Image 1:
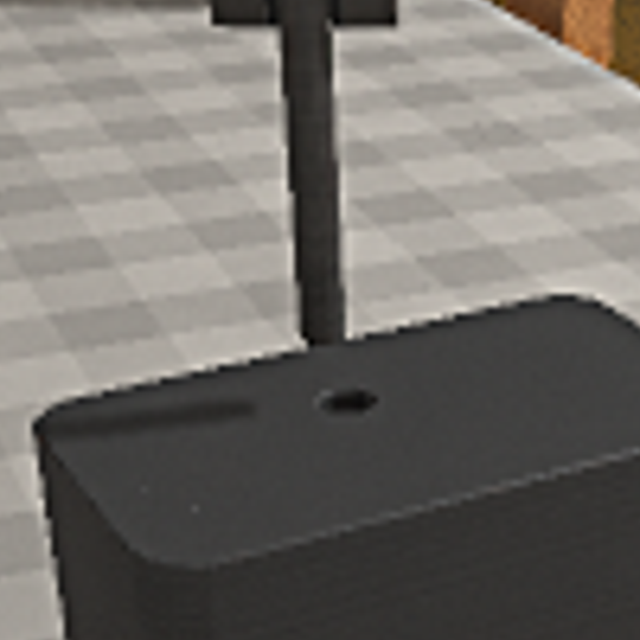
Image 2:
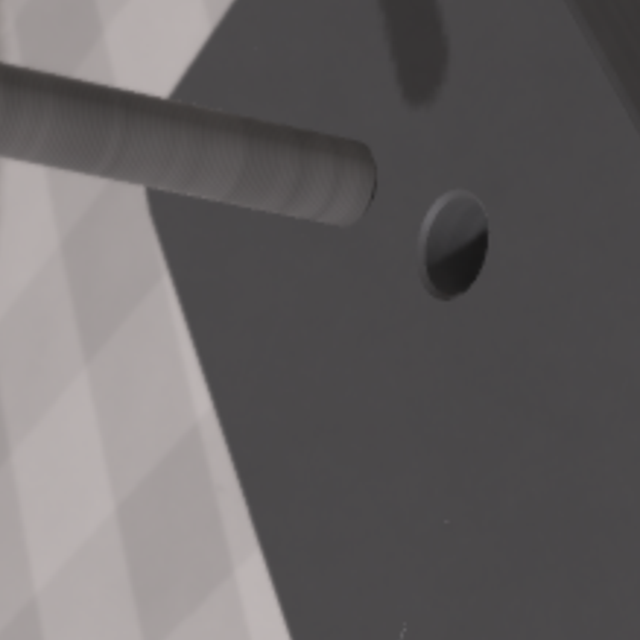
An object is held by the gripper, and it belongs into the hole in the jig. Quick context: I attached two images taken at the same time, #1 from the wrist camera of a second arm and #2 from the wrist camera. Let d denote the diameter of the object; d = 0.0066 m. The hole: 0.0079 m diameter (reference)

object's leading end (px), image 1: (323, 338)
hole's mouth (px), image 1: (346, 400)
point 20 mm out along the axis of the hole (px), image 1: (341, 266)
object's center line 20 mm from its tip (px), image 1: (314, 200)
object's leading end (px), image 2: (357, 185)
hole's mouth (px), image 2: (451, 244)
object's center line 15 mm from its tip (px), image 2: (187, 149)
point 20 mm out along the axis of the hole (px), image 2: (238, 198)
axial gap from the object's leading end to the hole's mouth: 9 mm
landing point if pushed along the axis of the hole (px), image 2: (453, 206)
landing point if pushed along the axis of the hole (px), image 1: (325, 399)
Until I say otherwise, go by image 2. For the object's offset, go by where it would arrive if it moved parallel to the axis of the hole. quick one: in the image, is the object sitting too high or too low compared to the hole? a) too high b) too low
a
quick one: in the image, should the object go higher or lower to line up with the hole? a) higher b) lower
b
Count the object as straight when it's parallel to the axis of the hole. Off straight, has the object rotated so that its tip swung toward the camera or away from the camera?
Toward the camera
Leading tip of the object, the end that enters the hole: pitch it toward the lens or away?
Away
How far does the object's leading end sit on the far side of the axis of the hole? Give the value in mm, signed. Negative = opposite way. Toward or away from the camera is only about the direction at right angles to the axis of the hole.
1
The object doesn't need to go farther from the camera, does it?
No, it doesn't.
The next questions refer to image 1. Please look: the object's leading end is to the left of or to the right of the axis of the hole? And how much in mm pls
3 mm left
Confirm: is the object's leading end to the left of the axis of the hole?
yes
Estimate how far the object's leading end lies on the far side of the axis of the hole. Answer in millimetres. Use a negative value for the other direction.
1
